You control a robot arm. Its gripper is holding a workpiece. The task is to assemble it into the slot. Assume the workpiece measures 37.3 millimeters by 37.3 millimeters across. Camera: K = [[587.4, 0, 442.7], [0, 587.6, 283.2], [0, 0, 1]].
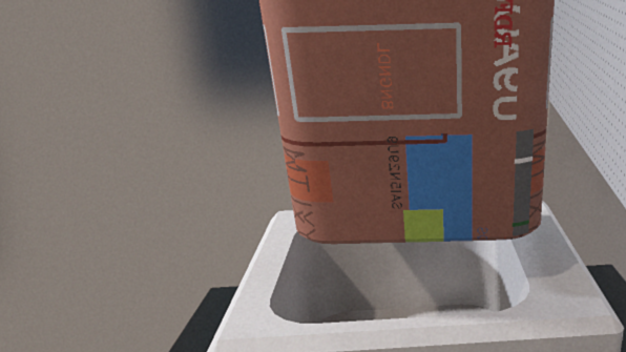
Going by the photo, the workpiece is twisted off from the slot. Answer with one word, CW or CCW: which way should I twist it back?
CCW
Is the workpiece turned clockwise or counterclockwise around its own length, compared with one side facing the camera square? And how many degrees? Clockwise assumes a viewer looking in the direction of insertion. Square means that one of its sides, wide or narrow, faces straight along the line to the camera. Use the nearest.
clockwise, 3°
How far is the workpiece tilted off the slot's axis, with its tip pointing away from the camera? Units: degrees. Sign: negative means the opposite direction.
+1
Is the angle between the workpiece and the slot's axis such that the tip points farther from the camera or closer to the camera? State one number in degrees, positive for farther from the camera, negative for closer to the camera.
+1
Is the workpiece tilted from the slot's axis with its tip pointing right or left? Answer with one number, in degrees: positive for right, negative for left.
0
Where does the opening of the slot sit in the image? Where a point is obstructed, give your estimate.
[400, 257]
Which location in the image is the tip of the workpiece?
[421, 198]
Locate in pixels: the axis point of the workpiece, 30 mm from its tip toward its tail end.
[412, 5]
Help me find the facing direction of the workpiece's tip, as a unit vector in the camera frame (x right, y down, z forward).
[0.03, 0.87, 0.49]
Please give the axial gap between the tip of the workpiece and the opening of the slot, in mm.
11 mm
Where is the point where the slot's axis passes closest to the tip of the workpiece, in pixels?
[396, 199]
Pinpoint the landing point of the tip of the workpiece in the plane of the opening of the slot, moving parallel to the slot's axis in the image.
[424, 255]
